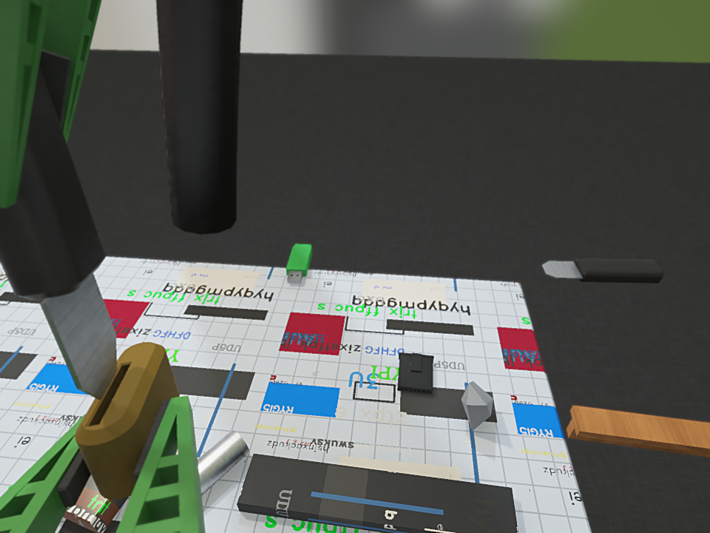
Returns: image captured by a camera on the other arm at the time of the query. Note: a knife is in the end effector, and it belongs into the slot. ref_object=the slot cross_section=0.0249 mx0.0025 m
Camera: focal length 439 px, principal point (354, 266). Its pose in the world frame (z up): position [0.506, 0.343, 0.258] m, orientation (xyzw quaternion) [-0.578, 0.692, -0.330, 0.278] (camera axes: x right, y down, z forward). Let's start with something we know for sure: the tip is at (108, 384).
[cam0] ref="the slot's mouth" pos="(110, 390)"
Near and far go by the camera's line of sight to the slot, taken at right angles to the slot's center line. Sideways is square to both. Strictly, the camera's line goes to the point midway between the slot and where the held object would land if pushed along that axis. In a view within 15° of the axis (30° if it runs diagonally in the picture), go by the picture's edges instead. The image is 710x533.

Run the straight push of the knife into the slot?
Yes. It's lined up and straight, so guide it straight in.
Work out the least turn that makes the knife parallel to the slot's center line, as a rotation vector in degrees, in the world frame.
[0, 0, 0]
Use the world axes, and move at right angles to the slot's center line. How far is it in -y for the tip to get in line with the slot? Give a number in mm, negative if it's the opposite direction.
0.2
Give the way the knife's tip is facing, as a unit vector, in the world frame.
[-0.28, -0.05, -0.96]
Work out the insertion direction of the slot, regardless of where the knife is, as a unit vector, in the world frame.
[-0.28, -0.04, -0.96]
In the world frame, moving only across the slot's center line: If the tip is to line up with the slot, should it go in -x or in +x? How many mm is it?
-x, 0.4 mm
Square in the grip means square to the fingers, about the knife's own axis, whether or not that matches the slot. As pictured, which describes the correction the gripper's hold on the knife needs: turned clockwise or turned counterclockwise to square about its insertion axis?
It needs to be turned counterclockwise.
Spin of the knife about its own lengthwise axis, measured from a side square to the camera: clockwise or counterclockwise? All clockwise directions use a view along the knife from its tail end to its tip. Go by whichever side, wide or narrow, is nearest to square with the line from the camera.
Clockwise
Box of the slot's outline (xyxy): [87, 362, 130, 425]
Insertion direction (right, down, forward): [0.10, 0.91, 0.39]
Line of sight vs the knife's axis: 60°
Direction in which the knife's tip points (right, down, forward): [0.10, 0.91, 0.40]
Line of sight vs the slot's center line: 59°
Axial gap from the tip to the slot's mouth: 1.8 mm
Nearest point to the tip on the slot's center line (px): (108, 385)
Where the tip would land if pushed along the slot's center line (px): (110, 390)
